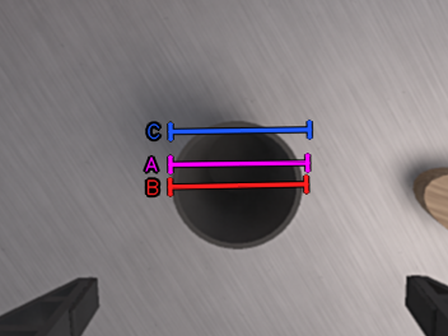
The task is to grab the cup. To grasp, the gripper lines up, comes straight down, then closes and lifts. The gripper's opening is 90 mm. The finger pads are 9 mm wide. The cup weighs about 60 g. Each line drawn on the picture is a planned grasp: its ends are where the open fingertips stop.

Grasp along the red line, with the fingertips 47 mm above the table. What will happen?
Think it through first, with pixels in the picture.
Open fingertips: (170, 186) and (306, 184)
Way in: clear.
The fingers overlap it by 35 mm from their tips.
Width at the pads: 73 mm
Once gripped, the pads press on it head-on.
Weight: about 60 g
Center of mass: (238, 171), 8 mm horizontally from the middle of where it's gripped
The pads can hold that.
Answer: It's held firmly, and lifts cleanly.
